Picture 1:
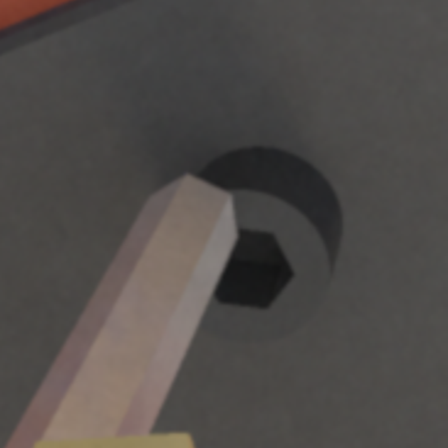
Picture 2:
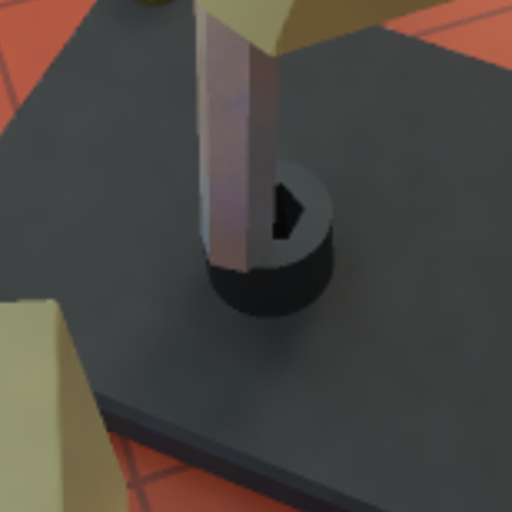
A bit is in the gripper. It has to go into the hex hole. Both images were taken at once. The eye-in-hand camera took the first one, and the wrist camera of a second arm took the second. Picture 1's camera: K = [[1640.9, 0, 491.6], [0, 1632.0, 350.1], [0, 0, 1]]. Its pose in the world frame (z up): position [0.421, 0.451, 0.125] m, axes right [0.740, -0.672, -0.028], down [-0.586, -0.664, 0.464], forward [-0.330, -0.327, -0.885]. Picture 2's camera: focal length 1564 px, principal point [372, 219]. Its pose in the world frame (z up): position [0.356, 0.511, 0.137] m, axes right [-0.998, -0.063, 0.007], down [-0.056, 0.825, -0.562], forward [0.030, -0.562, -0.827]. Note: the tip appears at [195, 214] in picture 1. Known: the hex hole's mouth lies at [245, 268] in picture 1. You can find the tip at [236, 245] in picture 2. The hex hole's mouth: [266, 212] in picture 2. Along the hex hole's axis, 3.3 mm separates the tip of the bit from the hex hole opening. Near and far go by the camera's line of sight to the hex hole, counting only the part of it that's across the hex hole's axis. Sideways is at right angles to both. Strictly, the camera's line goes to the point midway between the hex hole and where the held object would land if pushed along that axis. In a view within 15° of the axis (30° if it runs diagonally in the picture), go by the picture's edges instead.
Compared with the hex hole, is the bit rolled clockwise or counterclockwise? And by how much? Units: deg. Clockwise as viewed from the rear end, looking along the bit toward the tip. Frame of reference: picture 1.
Clockwise, 19°

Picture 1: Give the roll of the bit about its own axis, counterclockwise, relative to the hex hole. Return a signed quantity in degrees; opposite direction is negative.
-19

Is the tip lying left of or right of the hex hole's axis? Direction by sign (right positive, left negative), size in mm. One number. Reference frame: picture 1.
-5

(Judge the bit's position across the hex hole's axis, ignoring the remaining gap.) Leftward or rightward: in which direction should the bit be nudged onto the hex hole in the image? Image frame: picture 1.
Rightward

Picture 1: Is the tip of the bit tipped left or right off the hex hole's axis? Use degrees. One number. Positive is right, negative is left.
+1

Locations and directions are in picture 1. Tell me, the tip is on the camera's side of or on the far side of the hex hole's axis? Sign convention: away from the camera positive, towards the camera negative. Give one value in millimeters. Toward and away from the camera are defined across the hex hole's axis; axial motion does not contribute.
-4

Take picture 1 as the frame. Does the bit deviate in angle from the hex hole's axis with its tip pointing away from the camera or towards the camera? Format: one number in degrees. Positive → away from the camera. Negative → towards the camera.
-4

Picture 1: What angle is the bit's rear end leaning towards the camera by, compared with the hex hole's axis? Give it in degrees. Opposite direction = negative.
-4
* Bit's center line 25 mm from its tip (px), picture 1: [98, 404]
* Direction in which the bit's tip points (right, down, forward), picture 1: [0.07, -0.51, 0.86]
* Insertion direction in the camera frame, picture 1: [0.03, -0.46, 0.89]
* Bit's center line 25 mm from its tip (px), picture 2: [237, 65]
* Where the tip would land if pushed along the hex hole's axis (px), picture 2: [239, 264]
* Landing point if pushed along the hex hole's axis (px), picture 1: [203, 196]

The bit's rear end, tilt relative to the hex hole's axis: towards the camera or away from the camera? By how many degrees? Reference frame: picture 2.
0°
